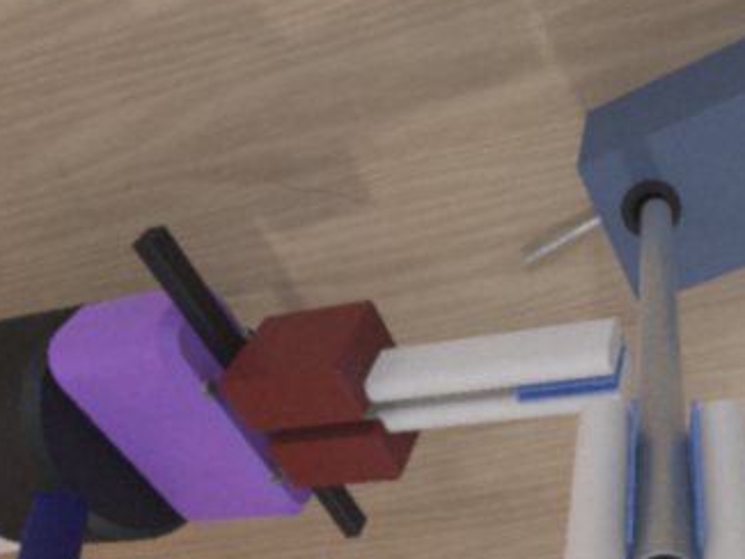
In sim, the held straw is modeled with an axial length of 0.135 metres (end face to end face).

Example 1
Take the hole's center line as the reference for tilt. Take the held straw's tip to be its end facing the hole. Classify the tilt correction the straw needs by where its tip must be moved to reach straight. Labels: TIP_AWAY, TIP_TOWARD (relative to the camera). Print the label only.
TIP_TOWARD
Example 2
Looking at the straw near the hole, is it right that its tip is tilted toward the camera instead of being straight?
No
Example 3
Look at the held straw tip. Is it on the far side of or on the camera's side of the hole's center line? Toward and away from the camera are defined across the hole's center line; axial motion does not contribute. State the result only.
camera's side
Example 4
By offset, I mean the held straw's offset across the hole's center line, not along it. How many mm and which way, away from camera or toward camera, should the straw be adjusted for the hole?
2.0 mm away from the camera.
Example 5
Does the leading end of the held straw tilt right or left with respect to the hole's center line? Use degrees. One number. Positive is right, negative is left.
0
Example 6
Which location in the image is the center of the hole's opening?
[651, 211]
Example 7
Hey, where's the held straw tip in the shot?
[656, 214]
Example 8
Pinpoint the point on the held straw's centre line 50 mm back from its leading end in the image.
[658, 290]
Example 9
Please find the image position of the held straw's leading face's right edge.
[671, 213]
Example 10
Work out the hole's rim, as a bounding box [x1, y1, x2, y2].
[631, 192, 670, 229]
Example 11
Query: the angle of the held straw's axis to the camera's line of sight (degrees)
17 degrees
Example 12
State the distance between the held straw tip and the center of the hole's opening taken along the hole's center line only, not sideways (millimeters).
6.4 mm
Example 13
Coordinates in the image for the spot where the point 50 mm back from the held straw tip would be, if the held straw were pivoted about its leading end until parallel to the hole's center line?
[656, 315]
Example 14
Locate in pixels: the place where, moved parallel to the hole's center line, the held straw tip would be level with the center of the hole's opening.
[656, 203]
